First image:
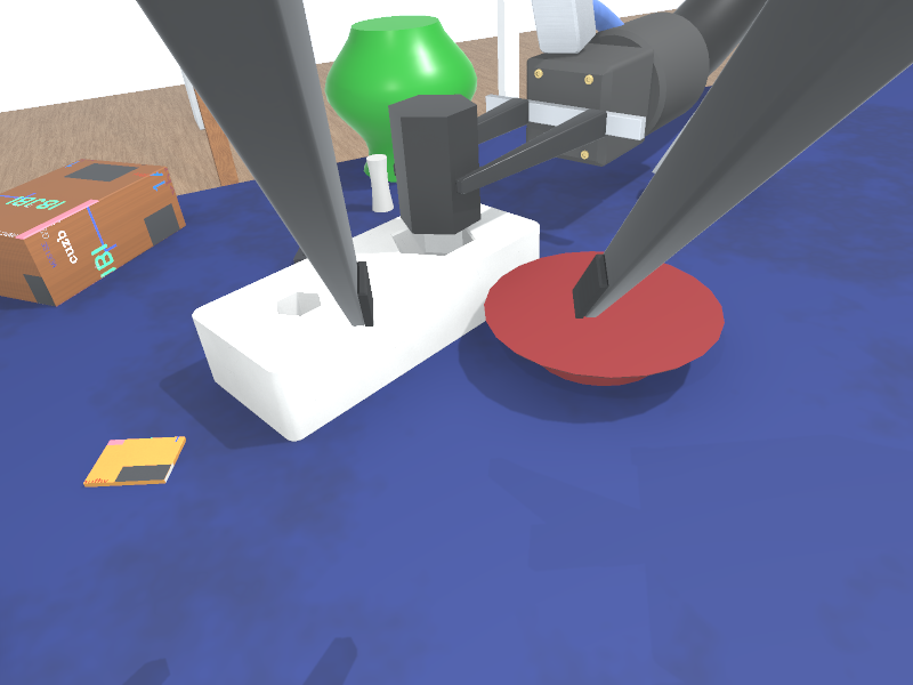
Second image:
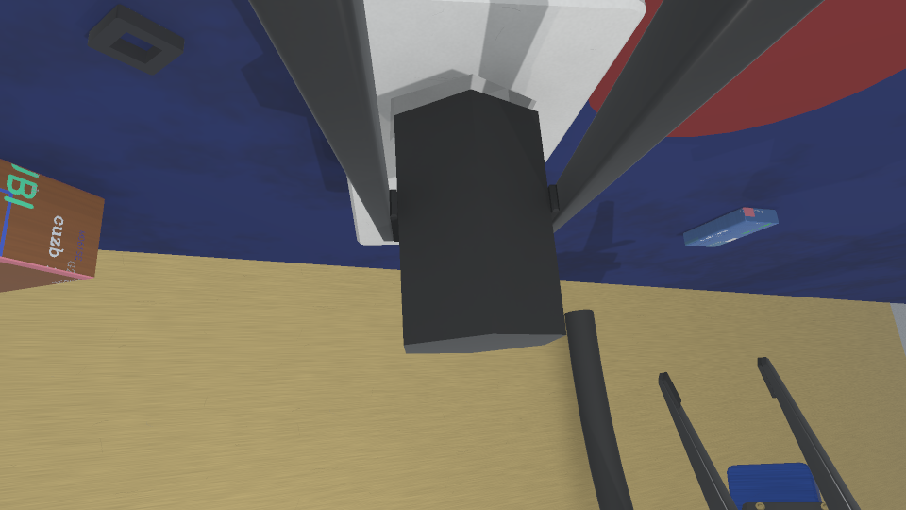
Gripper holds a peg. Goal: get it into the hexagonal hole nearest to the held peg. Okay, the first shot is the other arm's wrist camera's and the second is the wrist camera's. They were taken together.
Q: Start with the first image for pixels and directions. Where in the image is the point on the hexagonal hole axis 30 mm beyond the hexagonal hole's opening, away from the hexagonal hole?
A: (427, 180)
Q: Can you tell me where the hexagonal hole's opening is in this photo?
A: (432, 236)
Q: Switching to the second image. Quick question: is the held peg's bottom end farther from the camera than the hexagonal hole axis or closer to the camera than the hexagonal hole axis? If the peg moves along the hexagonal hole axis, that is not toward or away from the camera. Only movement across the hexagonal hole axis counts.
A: Closer
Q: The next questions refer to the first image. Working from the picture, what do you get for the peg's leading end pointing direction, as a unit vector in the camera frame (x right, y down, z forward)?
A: [0.05, 0.81, 0.58]
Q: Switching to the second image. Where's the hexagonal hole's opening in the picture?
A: (459, 122)
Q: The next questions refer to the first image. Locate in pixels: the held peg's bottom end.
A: (440, 218)
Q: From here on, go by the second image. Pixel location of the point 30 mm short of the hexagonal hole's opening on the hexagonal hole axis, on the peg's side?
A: (466, 221)
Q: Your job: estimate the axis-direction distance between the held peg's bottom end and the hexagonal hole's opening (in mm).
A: 7.6 mm
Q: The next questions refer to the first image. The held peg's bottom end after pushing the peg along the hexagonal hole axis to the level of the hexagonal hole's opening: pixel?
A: (441, 232)
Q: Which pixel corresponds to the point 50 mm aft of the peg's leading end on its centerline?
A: (433, 119)
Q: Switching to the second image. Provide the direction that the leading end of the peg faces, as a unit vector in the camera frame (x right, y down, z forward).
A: [-0.07, -0.96, 0.27]
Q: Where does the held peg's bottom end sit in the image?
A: (463, 134)
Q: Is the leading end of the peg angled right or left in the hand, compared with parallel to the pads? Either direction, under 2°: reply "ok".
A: ok
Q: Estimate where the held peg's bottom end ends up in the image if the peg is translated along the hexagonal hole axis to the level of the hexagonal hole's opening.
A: (461, 109)
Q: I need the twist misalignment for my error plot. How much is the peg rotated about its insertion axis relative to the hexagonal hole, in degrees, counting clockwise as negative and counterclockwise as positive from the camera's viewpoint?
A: 4°
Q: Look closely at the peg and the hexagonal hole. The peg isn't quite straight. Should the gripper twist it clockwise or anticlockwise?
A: clockwise
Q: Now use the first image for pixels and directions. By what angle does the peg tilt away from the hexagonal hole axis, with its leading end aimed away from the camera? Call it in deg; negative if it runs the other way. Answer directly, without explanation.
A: 0
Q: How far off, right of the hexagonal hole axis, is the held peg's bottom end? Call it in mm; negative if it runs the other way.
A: +4.7
